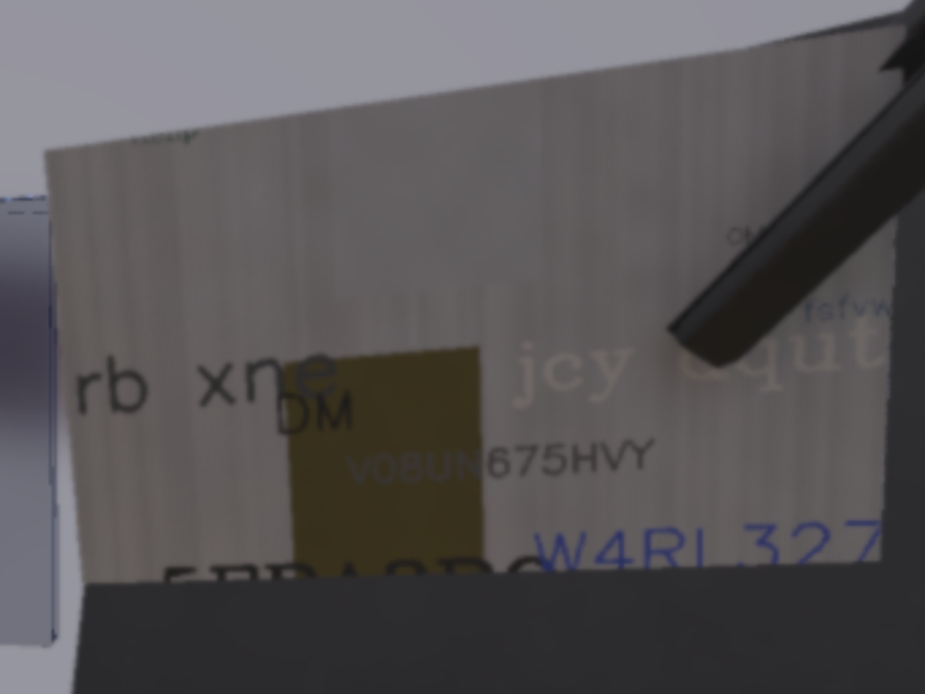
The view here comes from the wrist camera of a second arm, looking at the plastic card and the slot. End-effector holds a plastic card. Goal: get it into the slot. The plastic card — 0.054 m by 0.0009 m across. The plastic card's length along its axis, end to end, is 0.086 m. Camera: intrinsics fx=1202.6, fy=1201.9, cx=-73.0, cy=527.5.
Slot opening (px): (53,427)
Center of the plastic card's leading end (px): (63,374)
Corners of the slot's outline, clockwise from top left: (50,220), (53,220), (56,621), (54,624)
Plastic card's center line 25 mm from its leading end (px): (271,356)
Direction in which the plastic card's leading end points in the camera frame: [-0.95, 0.04, 0.32]
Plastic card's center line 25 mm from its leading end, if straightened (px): (271,372)
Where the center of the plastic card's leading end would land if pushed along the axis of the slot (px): (46,374)
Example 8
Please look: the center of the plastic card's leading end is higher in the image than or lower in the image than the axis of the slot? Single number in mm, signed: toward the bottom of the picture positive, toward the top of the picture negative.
-6.7
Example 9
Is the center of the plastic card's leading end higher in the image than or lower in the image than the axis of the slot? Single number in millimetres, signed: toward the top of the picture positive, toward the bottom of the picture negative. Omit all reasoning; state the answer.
6.7
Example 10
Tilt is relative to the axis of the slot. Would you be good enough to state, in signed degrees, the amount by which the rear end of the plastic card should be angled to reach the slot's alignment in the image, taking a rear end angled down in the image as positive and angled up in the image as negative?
+4°
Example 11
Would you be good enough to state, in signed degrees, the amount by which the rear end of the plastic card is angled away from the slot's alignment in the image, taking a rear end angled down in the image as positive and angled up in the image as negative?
-4°
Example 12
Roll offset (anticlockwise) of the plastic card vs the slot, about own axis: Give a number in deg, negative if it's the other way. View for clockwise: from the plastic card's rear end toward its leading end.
3
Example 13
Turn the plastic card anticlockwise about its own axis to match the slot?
No
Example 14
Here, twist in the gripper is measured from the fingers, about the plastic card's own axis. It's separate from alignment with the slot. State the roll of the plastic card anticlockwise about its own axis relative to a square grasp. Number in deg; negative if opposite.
-16
